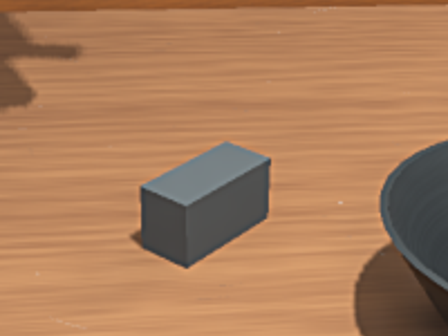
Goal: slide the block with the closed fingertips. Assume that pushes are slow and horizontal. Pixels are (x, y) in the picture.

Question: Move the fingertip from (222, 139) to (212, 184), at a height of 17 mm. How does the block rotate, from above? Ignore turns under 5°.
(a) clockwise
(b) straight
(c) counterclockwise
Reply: a
